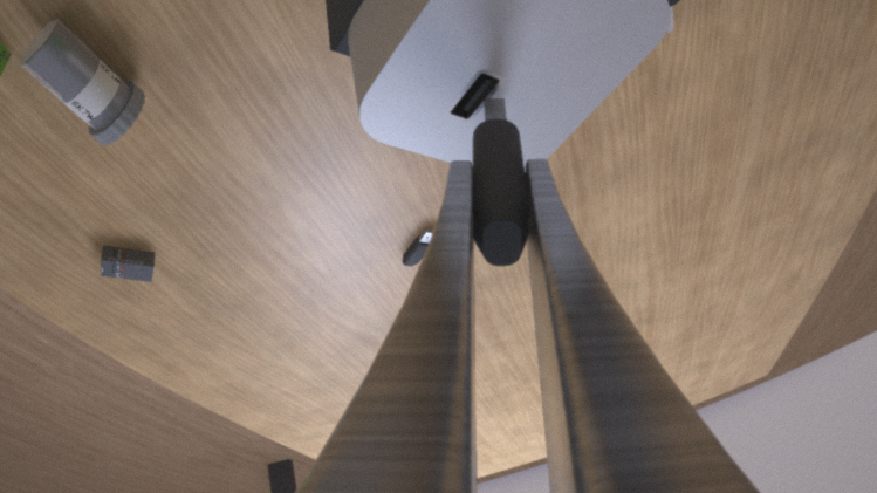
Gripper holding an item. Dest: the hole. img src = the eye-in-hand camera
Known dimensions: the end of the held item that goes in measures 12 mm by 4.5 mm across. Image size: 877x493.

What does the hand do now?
Tilt the item's back end 8.1° to the right and 19.1° further from the camera, pivoting on its leading end. Roll it 34.6° clockwise, as seen from its back end. Move the item 2.2 mm to the left and 6.5 mm nearer to the camera. Then guide it straight in.
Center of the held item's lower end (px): [494, 121]
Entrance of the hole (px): [474, 96]
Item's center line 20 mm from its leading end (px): [497, 169]
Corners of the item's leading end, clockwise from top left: [484, 97], [504, 97], [504, 144], [484, 145]
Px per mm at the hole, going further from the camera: 3.3
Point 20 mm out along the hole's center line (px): [498, 162]
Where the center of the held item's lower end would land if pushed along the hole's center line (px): [491, 112]
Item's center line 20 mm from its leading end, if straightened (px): [519, 188]
